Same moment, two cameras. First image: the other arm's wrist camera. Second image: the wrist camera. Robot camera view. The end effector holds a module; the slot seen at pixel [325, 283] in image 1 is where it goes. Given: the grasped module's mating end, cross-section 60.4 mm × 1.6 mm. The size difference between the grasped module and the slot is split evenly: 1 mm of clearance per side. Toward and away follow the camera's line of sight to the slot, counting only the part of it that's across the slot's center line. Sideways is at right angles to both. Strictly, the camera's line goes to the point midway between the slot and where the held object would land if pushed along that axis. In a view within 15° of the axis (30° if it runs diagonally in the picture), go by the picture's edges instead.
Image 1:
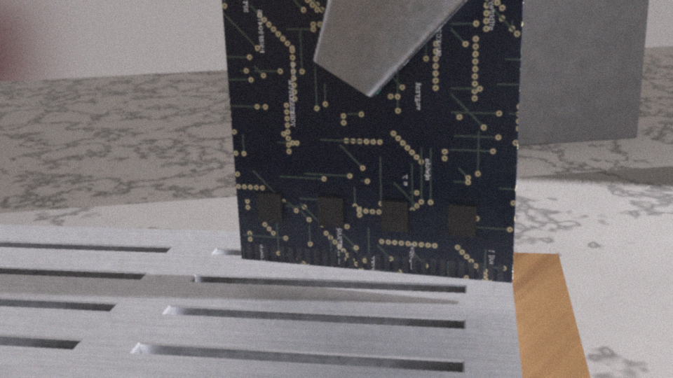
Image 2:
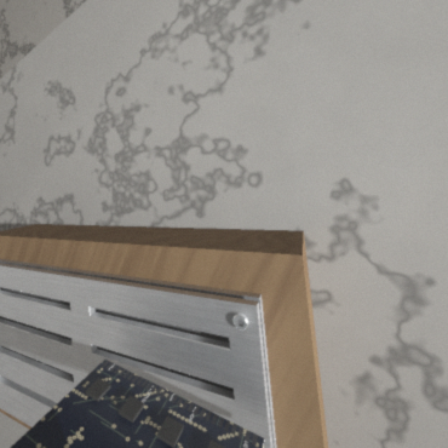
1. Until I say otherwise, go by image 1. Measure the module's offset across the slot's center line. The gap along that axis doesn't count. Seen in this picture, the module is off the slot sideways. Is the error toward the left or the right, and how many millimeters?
Toward the right, 10 mm

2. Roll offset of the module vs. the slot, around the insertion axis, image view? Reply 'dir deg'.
cw 7

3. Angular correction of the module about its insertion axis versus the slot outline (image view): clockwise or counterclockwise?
counterclockwise

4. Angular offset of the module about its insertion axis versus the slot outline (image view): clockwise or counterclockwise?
clockwise

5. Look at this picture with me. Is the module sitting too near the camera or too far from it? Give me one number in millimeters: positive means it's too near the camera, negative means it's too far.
+4 mm

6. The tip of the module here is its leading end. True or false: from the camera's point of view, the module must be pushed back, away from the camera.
True
